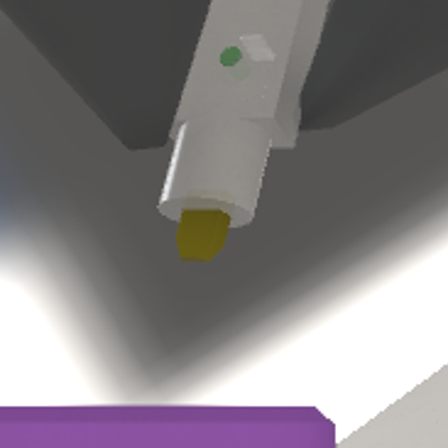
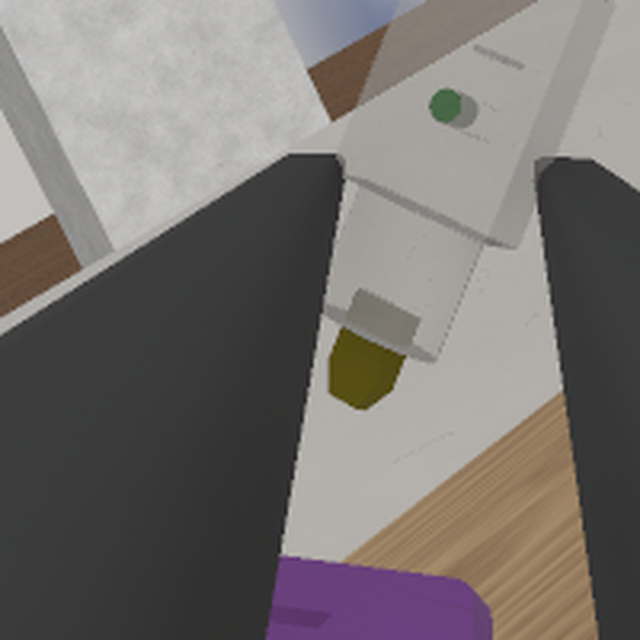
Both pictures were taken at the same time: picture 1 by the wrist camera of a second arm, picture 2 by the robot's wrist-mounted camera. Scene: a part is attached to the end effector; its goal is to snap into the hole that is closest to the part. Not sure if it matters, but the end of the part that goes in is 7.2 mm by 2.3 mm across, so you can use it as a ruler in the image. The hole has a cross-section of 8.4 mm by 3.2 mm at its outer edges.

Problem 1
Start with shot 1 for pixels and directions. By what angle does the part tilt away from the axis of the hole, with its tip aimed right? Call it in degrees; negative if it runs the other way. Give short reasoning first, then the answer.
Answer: Tip at (192, 259)
30 mm back along its center line: (241, 70)
If it were straight, that would be at (189, 50)
The difference has a component of 52.5 px right
At about 7.11 px/mm, that's 52.5 / 7.11 = 7.4 mm
Its tail end leans asin(7.4 / 30) = 14° that way, so its tip points left
Answer: -14
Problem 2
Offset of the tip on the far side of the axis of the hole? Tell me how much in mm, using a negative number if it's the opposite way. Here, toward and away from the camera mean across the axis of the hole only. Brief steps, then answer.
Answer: Shot 1: tip at (192, 259), hole at (173, 410)
Shot 2: tip at (345, 401), hole at (287, 615)
Let g be the gap along the axis, d the offset away from shot 1's camera, and s the offset to the right in shot 1
s ≈ 2.7 mm
In shot 1 it looks 20.2 mm out along the axis: 0.99 g - 0.11 d = 20.2
In shot 2 it looks 19.3 mm out along the axis: 0.88 g + 0.47 d - 0.04 s = 19.3
Solving: g = 20.7 mm, d = 2.6 mm
Answer: 2.6
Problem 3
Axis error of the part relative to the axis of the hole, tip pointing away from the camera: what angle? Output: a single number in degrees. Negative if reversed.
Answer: -9
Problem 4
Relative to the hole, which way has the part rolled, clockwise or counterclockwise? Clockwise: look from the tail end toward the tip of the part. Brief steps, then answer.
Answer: Across its tip, its midline runs from (179, 259) to (205, 260)
Matched to the hole, that would run from (178, 256) to (206, 263)
So it's rolled about 30° clockwise
Answer: clockwise
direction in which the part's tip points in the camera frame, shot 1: [-0.25, 0.91, -0.32]
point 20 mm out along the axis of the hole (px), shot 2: (313, 413)
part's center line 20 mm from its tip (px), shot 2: (424, 205)
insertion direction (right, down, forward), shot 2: [-0.13, 0.99, 0.10]
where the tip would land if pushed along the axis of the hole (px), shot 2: (318, 606)
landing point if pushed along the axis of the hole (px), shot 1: (194, 412)
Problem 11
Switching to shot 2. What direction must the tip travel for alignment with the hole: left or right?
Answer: left
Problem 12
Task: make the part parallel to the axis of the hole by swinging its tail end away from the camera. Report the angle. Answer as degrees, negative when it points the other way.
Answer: -8
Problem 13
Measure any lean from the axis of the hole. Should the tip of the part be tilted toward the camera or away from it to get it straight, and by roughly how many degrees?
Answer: Away from the camera, 8°
